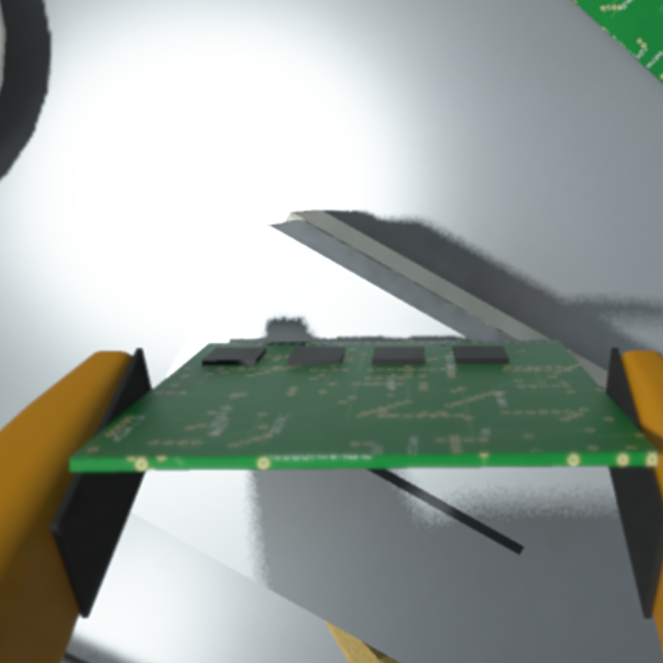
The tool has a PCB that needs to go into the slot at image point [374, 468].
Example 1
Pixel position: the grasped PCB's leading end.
(384, 345)

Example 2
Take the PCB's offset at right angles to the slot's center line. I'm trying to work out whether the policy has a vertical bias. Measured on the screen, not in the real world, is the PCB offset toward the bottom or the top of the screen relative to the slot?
Top

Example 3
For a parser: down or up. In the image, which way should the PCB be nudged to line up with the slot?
down

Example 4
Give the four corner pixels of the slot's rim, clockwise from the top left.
(233, 383), (520, 544), (515, 553), (228, 392)

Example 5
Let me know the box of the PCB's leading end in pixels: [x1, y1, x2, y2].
[215, 339, 551, 350]

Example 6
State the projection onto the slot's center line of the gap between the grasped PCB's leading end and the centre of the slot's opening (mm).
4.7 mm

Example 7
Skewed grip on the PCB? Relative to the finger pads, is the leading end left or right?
Left

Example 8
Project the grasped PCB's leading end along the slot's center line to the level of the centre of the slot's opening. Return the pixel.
(386, 340)

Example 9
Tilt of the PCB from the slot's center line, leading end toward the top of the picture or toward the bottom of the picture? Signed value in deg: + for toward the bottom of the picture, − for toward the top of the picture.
-1.5

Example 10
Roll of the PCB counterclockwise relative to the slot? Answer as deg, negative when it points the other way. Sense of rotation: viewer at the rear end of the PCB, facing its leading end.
29.4

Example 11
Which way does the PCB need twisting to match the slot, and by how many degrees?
Clockwise, 29.4°

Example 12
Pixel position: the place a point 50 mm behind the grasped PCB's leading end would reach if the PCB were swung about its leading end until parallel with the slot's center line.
(356, 413)

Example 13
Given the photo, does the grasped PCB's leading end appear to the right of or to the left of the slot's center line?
Right
